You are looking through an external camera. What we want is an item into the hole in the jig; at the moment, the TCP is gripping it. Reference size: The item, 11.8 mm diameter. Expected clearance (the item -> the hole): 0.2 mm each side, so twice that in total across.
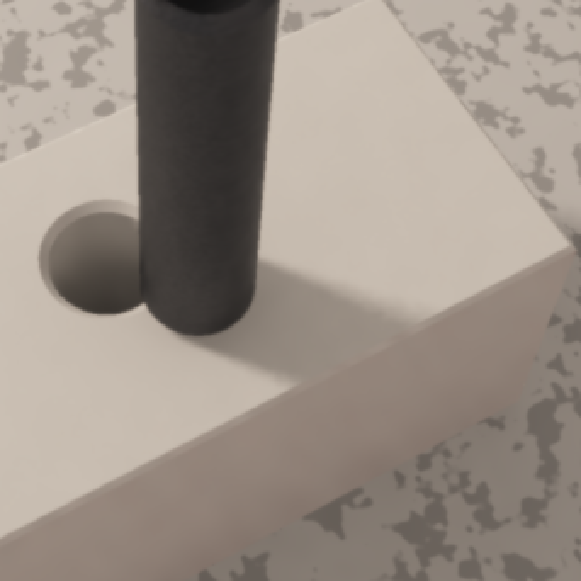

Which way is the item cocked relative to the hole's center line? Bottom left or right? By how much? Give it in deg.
1.5° right
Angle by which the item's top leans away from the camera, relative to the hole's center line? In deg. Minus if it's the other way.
-2.8
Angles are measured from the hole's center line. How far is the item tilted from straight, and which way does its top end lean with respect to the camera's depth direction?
2.8 degrees, top end toward the camera
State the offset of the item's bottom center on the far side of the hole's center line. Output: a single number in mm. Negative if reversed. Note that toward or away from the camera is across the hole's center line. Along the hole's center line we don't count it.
-3
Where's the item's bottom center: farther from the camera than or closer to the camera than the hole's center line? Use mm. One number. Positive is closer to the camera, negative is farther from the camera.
3
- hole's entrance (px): (106, 258)
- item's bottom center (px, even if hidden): (197, 287)
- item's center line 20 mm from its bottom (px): (200, 195)
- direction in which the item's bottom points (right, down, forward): [0.00, 0.56, 0.83]
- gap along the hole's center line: 0 mm
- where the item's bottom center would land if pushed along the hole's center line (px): (197, 289)
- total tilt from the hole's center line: 3.2°
